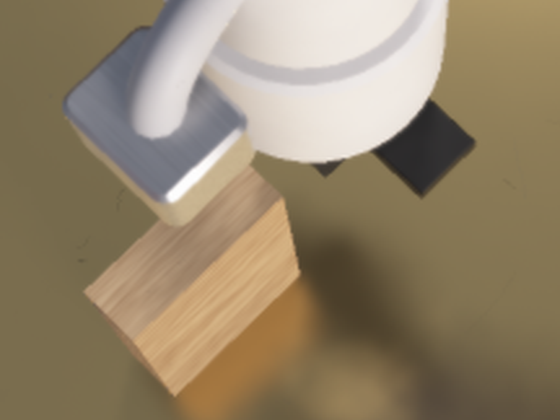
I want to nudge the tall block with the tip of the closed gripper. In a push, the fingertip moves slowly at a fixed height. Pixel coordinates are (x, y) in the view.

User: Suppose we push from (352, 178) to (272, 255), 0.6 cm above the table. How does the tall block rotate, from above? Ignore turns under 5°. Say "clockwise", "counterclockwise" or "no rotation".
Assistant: no rotation
